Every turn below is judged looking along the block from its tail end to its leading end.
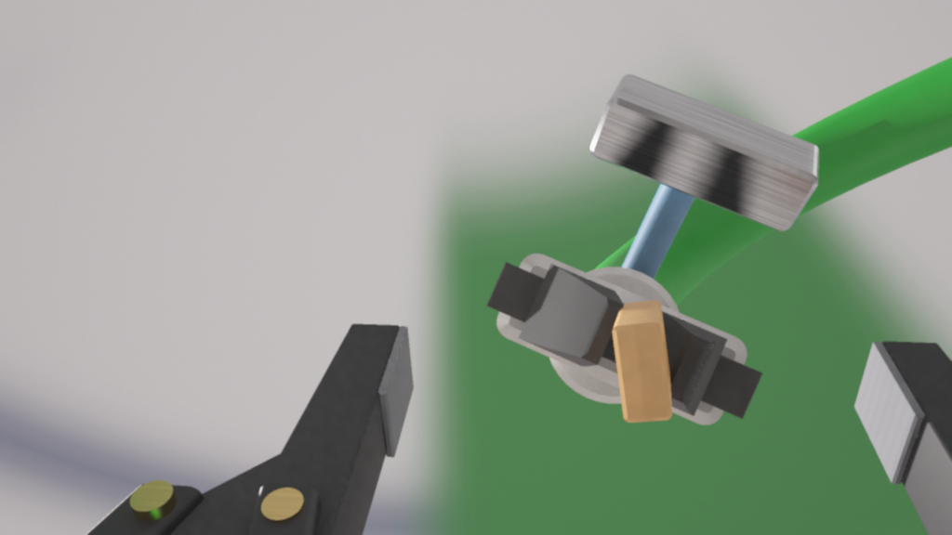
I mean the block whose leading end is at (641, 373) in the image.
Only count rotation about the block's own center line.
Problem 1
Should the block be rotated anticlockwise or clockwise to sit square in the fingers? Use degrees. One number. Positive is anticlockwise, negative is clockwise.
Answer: +31
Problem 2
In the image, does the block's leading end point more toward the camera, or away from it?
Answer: Toward
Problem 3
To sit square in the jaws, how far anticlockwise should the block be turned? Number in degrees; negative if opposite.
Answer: +31
